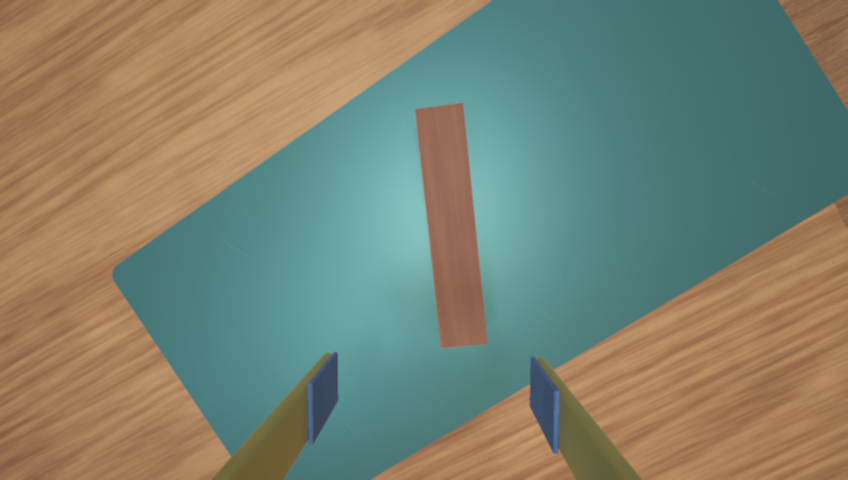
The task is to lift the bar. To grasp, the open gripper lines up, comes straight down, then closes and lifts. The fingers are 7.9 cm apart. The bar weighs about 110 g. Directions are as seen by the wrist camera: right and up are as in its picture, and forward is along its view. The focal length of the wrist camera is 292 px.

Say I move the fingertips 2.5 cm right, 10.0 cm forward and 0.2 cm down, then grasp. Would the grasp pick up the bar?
Yes.

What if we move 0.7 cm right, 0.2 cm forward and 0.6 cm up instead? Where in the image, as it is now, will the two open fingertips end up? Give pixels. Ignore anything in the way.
[356, 360] and [545, 365]

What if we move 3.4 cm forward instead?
[357, 346] and [505, 349]

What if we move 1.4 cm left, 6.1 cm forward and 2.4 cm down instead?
[345, 369] and [471, 372]
